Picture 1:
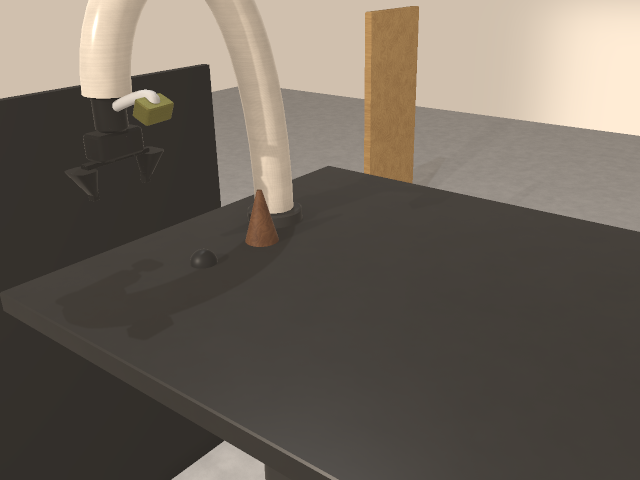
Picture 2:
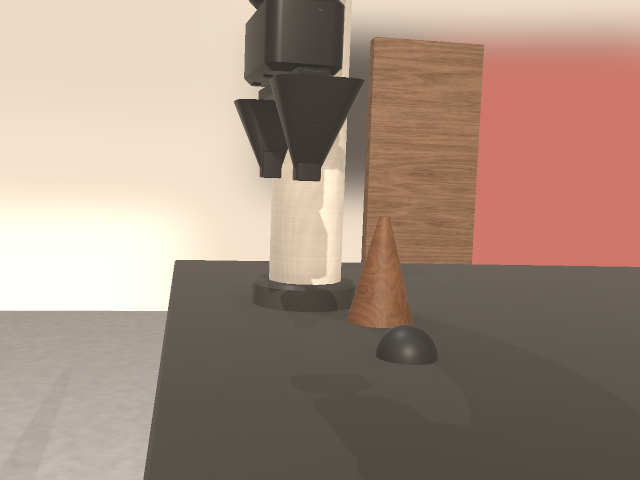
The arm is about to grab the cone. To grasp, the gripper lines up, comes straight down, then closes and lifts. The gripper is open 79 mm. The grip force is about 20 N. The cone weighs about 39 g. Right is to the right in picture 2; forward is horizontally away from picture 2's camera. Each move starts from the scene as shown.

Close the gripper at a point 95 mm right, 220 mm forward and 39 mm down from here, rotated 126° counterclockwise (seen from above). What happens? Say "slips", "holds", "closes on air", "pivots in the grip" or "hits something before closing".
hits something before closing

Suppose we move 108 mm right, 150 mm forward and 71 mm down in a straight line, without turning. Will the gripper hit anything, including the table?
Yes

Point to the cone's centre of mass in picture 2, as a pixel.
[381, 290]

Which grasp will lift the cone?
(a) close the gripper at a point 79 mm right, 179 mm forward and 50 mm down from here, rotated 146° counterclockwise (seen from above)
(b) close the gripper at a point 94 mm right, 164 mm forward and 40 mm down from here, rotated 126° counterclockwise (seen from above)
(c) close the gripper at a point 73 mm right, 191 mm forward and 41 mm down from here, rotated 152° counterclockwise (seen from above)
(c)

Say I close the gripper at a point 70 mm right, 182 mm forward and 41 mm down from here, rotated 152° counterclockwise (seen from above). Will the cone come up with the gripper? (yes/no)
yes

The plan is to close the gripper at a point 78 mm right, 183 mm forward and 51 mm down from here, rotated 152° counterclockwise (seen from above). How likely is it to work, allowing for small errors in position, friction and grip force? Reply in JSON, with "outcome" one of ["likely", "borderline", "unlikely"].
{"outcome": "borderline"}

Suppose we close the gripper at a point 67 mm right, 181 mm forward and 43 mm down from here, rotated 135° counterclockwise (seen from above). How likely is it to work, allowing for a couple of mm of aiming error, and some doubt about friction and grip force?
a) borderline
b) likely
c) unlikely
b

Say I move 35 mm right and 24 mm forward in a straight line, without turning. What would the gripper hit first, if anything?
Nothing

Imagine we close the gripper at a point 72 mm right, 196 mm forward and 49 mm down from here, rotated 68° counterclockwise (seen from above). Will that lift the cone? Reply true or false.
false

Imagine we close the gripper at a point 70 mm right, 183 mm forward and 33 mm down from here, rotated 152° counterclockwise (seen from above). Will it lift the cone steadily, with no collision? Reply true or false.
true

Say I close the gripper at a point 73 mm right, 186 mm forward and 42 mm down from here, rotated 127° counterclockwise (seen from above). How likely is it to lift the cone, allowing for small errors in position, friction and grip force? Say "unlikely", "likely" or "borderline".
likely

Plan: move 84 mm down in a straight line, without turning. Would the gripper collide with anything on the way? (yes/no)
no

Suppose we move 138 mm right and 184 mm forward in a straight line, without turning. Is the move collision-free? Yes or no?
Yes
